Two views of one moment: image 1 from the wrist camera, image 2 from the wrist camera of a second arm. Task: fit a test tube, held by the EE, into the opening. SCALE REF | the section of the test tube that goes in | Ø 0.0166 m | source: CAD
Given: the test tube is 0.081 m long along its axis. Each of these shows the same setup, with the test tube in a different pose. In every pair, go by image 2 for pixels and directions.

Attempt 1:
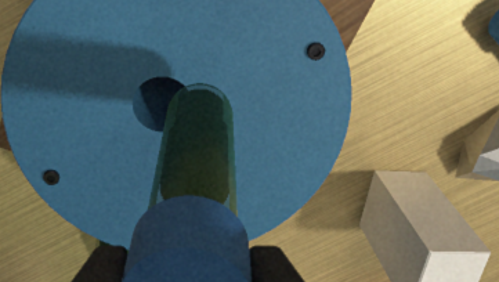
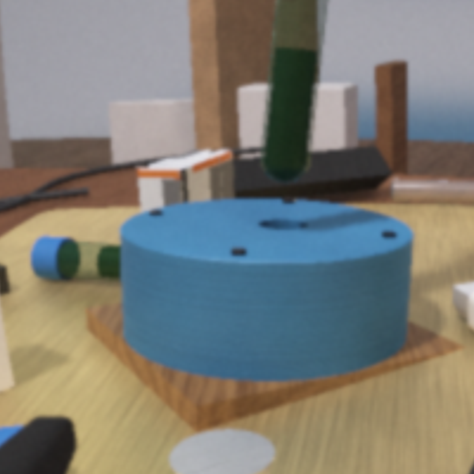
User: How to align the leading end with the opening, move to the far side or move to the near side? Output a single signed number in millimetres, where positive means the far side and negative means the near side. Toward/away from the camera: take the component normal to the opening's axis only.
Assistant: +12.8
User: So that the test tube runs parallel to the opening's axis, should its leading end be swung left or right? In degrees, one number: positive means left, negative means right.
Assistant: -3.9
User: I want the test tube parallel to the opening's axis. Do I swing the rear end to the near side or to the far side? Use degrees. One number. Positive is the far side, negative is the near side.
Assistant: -1.9
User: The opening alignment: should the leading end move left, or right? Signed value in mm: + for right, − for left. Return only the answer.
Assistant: +0.4
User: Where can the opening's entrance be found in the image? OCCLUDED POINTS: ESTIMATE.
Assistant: (282, 224)

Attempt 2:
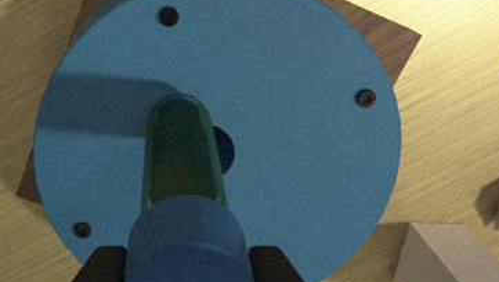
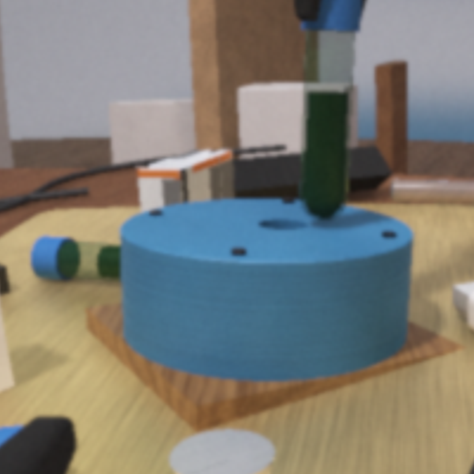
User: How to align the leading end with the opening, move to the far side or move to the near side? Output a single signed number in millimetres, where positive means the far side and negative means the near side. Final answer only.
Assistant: +1.5
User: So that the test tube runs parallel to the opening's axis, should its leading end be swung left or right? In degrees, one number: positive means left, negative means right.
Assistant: 0.0
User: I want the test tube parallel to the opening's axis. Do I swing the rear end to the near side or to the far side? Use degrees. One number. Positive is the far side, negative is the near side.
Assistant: 0.0
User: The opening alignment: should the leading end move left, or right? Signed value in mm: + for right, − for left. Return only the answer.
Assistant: -14.0
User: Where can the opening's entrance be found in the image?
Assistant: (282, 224)

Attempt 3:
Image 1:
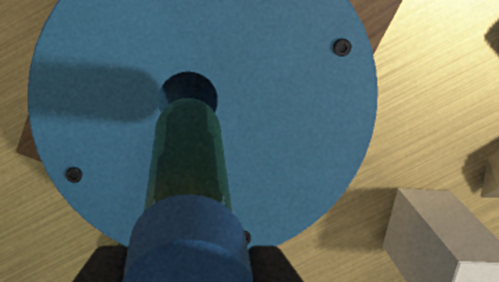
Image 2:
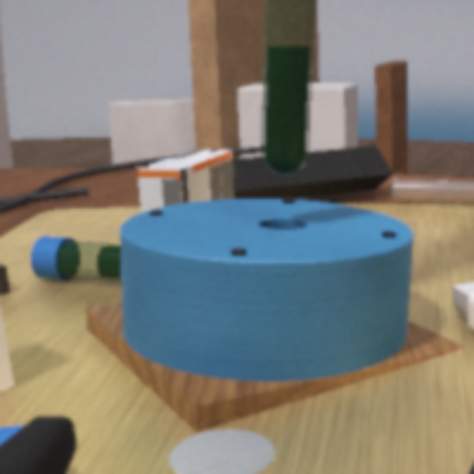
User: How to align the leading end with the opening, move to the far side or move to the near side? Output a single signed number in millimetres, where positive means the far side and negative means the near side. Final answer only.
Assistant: 0.0
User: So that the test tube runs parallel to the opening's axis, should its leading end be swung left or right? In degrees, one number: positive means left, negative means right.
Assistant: 0.0
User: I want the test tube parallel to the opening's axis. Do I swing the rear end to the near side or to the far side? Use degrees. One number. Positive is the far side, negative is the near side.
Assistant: 0.0
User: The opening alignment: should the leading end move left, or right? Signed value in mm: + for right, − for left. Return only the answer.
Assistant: 0.0
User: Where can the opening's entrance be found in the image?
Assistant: (282, 224)

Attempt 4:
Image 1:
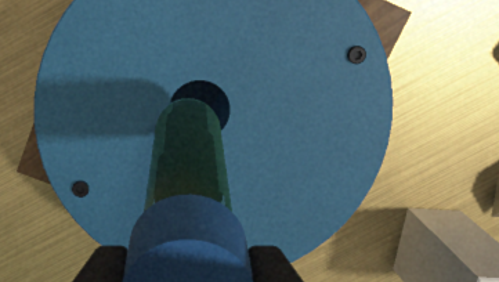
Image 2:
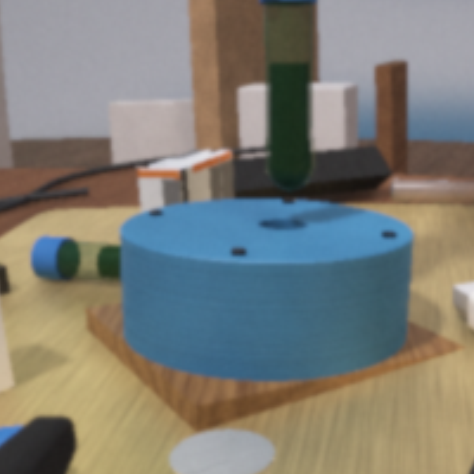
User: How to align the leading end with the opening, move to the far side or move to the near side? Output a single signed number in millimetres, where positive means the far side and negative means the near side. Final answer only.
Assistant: -2.7
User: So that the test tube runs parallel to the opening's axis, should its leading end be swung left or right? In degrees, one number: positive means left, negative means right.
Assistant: +2.6
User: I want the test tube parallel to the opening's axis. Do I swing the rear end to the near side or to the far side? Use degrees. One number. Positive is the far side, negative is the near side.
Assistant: -3.5
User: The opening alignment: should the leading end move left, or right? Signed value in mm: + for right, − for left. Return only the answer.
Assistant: -2.3
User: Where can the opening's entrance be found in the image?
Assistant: (282, 224)
